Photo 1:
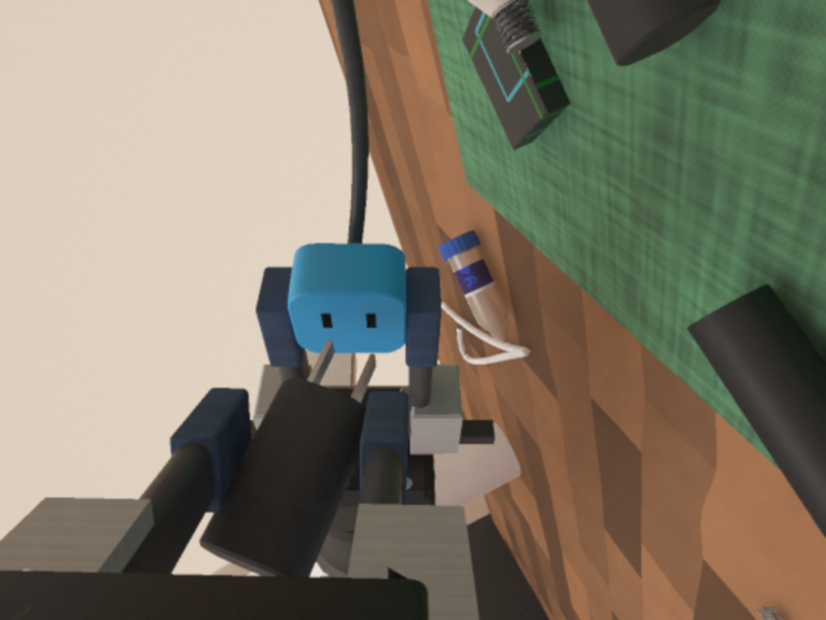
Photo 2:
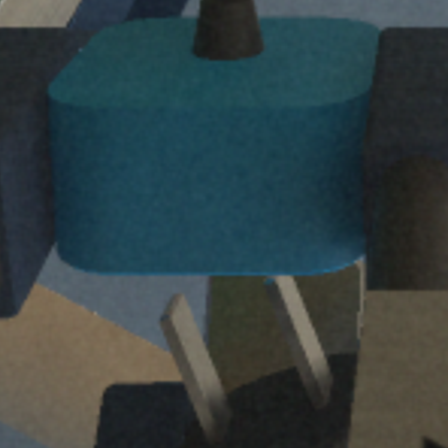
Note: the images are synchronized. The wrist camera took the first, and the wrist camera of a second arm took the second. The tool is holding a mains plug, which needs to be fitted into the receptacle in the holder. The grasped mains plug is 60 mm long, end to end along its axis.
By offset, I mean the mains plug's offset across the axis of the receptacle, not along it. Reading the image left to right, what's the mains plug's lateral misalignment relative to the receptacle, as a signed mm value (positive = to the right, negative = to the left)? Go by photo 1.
+1.5 mm

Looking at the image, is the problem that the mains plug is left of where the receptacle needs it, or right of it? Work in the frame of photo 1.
It's right of it.

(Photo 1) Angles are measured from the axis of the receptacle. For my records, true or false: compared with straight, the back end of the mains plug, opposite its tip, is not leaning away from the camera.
False

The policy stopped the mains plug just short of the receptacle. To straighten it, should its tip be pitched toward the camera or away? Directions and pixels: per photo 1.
Its tip should be pitched away from the camera.

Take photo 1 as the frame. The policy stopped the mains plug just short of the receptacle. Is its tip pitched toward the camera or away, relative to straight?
Its tip is pitched toward the camera.

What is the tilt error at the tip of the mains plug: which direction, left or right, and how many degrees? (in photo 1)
Right, 20°

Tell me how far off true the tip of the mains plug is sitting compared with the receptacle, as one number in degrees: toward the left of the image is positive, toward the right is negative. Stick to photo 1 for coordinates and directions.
-20°

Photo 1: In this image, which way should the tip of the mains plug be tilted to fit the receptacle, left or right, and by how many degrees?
Left, 20 degrees
